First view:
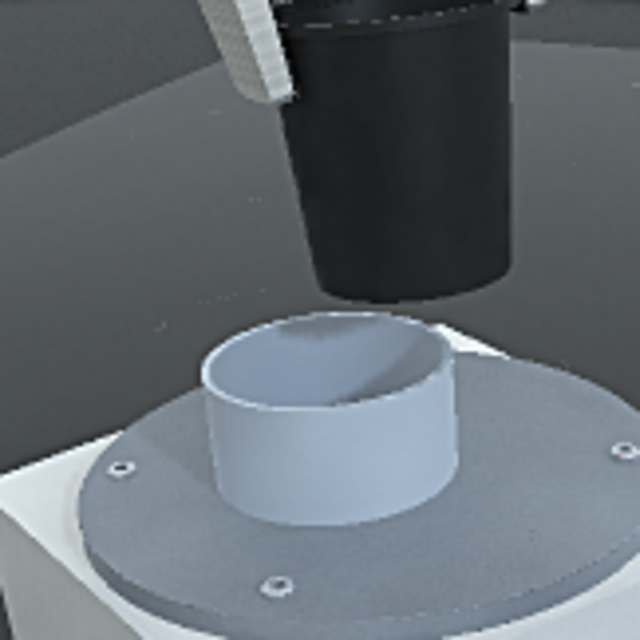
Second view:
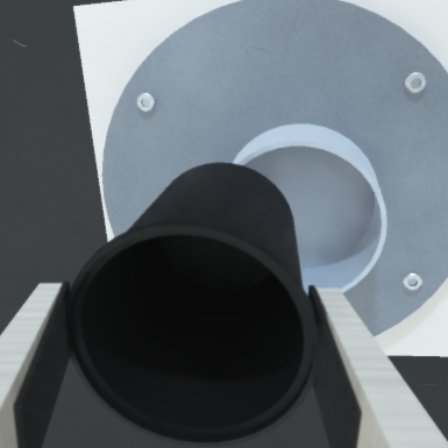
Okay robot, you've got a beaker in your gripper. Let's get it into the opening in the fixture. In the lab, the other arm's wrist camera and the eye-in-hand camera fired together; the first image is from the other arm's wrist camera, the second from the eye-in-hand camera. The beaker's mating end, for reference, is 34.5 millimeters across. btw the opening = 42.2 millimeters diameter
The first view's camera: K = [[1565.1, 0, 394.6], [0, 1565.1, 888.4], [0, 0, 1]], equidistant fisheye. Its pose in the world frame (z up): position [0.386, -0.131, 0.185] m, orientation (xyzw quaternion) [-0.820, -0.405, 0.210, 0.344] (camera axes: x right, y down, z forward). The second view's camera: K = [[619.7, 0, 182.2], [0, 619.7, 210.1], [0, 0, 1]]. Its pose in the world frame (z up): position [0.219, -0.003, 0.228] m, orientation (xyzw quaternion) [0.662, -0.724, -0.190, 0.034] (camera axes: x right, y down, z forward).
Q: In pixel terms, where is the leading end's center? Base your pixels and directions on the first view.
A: [413, 271]
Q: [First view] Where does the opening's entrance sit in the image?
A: [326, 358]
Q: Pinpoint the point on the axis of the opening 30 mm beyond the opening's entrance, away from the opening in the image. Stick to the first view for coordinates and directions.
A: [311, 200]
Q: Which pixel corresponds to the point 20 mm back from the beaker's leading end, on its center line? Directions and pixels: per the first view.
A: [402, 164]
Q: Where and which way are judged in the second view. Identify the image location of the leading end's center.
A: [223, 229]
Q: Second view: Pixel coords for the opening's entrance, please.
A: [296, 225]
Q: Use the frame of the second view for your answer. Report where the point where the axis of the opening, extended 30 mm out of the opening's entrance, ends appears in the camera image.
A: [292, 273]
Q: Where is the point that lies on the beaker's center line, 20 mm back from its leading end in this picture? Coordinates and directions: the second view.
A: [211, 266]
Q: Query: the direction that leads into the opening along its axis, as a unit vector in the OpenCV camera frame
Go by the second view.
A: [0.20, -0.32, 0.93]
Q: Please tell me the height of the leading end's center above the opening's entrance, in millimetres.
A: 13.3
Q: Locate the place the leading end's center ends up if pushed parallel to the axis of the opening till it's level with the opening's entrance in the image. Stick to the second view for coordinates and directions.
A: [230, 212]
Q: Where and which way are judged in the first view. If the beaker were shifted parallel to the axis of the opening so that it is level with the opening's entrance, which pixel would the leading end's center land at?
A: [418, 338]
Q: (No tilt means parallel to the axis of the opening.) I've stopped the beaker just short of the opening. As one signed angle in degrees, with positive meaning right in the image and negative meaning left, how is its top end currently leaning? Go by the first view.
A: -2°
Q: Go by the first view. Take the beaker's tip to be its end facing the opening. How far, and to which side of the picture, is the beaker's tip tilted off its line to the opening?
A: 2° to the right
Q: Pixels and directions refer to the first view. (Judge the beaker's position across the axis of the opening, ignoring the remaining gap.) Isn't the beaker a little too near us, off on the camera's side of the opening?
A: No
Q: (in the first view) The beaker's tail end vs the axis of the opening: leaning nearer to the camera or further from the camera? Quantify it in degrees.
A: 2° further
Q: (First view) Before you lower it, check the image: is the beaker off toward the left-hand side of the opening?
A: No
